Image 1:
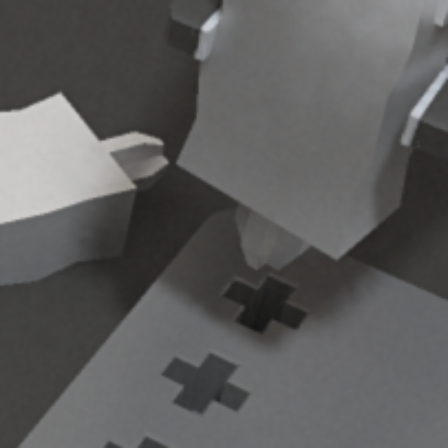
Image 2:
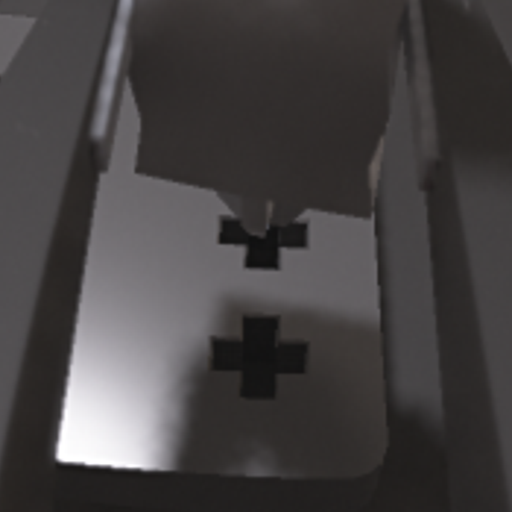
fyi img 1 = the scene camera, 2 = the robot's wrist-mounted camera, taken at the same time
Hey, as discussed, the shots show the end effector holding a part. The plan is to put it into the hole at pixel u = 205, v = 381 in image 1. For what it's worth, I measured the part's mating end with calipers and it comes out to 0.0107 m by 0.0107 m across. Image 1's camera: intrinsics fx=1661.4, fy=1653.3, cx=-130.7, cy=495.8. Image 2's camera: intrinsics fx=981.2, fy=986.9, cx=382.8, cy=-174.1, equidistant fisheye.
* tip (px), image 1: (264, 257)
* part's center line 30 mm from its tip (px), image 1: (319, 81)
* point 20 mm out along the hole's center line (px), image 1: (235, 281)
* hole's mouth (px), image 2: (263, 232)
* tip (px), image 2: (262, 217)
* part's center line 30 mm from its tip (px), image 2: (270, 37)
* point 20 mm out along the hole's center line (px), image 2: (268, 140)
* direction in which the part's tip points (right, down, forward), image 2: [-0.11, 0.86, 0.50]
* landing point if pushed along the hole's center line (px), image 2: (259, 291)
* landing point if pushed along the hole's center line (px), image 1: (238, 342)

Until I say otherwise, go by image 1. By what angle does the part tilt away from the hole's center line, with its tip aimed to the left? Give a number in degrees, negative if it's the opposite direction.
0

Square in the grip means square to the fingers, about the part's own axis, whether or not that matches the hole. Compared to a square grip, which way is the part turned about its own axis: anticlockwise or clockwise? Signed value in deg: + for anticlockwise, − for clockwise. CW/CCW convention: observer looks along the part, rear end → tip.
-10

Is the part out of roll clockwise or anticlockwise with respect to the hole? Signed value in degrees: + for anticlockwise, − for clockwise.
-10

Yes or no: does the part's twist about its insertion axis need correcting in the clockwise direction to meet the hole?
No

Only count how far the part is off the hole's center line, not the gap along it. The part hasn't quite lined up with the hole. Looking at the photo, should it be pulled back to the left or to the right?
It should be pulled back to the left.

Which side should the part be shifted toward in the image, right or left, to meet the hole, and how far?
Left, 3 mm

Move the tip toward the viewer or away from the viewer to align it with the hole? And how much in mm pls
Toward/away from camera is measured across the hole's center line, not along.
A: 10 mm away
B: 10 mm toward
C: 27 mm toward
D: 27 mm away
B

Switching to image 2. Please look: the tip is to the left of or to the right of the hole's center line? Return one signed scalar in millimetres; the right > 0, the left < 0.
0
